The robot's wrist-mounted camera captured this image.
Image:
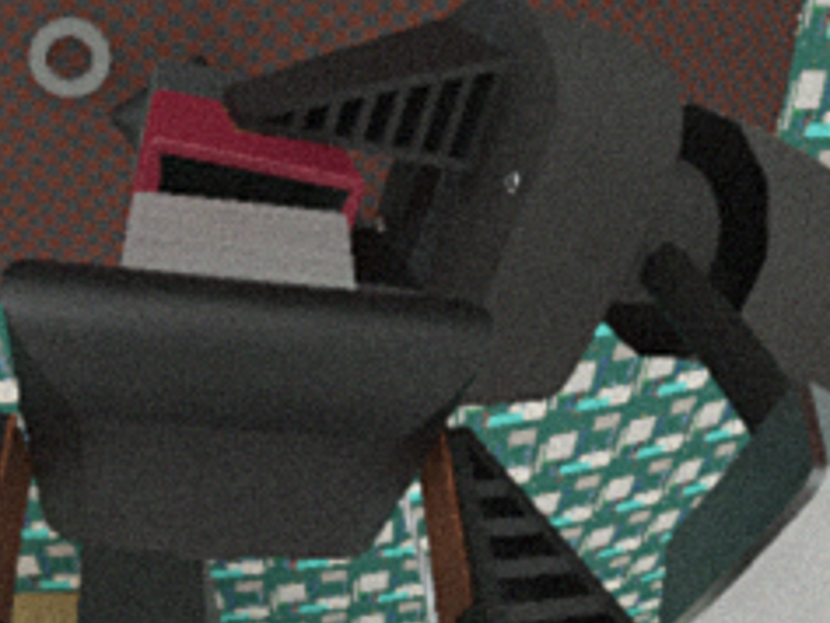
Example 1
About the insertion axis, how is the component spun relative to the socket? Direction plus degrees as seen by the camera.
CCW 7°
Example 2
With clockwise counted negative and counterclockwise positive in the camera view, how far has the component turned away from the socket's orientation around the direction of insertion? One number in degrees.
+7°
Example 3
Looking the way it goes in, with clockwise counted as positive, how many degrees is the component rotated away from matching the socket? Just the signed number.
-7
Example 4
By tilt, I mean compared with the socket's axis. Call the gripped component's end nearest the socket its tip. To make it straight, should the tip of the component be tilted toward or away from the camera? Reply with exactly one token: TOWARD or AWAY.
AWAY
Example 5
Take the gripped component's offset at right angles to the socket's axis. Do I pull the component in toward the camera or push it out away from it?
Push it out away from the camera, 2.2 mm.
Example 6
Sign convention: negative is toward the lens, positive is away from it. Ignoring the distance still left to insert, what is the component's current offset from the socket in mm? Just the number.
-2.2
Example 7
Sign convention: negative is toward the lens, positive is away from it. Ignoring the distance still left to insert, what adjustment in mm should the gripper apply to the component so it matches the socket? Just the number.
2.2
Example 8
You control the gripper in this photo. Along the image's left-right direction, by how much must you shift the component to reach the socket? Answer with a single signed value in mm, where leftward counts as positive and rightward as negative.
-2.3 mm
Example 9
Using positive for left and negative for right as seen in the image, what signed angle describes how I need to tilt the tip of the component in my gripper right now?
7°
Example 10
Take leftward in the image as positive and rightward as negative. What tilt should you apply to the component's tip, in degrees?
7°
